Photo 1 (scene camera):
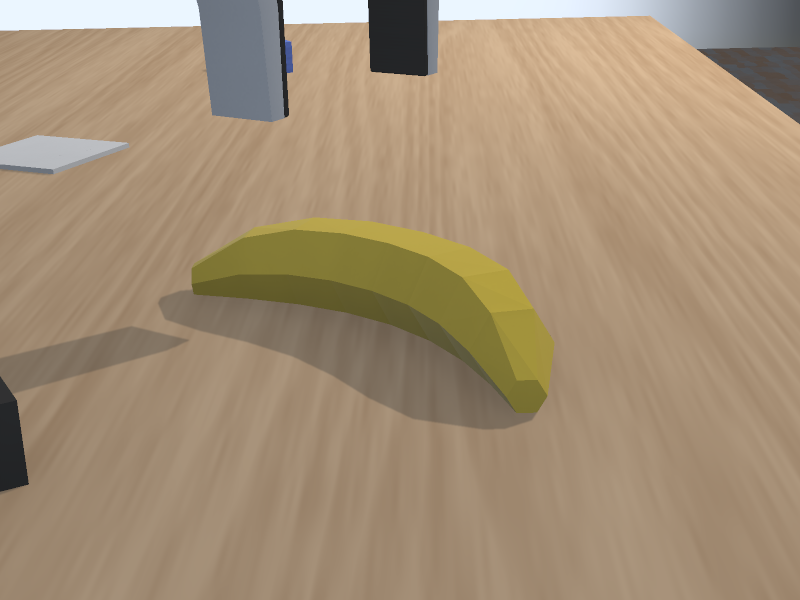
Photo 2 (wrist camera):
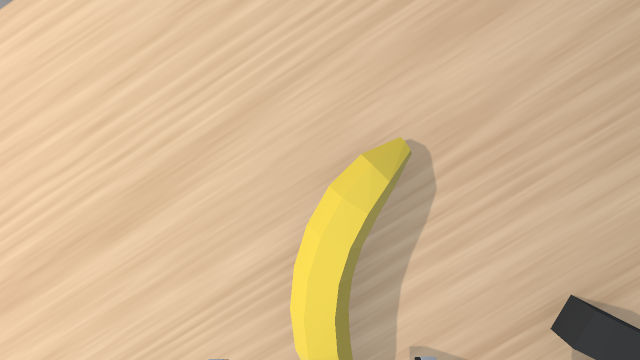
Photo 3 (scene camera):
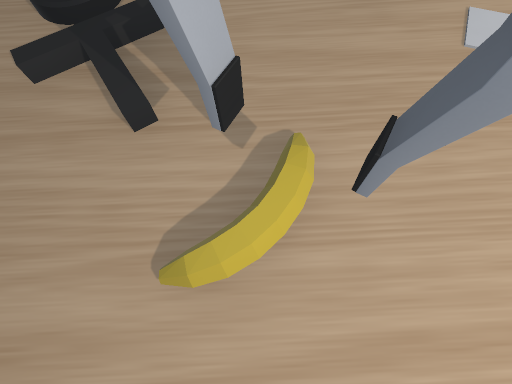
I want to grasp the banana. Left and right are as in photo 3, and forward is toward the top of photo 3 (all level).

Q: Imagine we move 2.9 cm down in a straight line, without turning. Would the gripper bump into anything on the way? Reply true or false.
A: false
